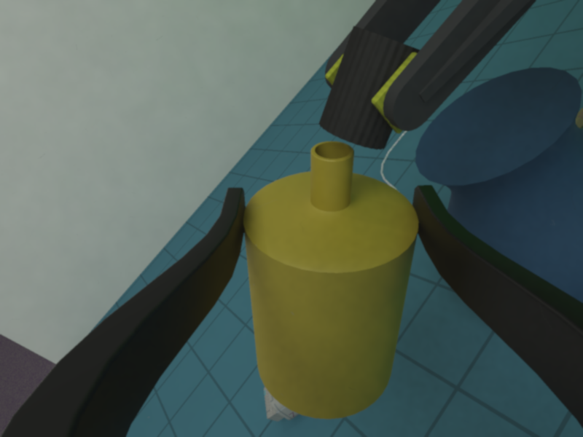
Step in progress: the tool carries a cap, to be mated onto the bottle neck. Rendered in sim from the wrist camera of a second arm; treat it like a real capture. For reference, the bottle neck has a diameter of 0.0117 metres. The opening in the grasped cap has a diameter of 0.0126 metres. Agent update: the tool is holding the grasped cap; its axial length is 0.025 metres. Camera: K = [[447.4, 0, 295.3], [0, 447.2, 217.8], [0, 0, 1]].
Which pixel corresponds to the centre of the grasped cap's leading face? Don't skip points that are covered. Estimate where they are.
(351, 135)

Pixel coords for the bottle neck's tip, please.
(332, 150)

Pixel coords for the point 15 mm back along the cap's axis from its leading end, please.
(374, 78)

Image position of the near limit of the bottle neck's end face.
(331, 160)

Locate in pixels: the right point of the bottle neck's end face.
(354, 151)

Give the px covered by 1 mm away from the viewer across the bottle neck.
1.7

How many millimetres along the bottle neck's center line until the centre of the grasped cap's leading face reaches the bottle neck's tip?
5.2 mm

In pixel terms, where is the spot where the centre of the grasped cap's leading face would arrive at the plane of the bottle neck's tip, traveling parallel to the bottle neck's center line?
(350, 152)

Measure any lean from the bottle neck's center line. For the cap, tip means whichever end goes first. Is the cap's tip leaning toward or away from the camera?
It's leaning toward the camera.

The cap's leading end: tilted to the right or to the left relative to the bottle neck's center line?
left

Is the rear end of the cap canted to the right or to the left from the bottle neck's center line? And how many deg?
17.8 degrees right

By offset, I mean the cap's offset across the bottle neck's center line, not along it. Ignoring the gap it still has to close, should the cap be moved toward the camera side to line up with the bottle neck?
No

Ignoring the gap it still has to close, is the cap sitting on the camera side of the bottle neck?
Yes

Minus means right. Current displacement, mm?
-4.9 mm

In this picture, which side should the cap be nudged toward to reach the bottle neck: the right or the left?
It should be nudged toward the left.
